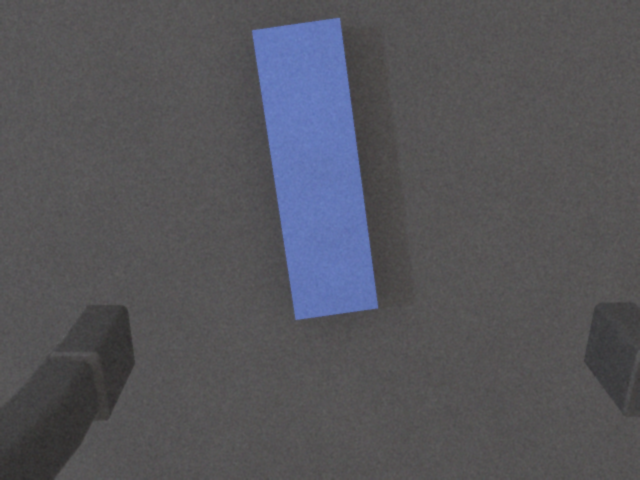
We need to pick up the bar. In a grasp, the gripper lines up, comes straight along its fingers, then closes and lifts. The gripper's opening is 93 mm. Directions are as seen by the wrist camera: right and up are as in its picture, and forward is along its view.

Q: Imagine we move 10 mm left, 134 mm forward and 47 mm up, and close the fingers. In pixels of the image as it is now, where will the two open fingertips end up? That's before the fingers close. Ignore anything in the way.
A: (207, 174) and (424, 174)

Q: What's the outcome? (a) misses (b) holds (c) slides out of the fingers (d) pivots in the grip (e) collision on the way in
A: b
